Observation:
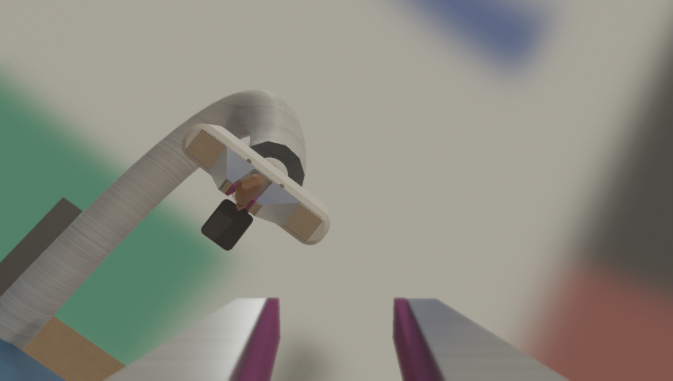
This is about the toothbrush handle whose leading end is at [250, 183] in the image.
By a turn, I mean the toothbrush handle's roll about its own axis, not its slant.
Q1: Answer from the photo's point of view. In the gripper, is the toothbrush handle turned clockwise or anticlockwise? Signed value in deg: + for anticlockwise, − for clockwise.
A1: -26
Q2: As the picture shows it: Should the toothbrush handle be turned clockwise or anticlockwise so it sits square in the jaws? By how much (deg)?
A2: 26° anticlockwise
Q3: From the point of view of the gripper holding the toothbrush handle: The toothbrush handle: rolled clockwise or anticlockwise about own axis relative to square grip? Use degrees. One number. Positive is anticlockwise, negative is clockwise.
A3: 26
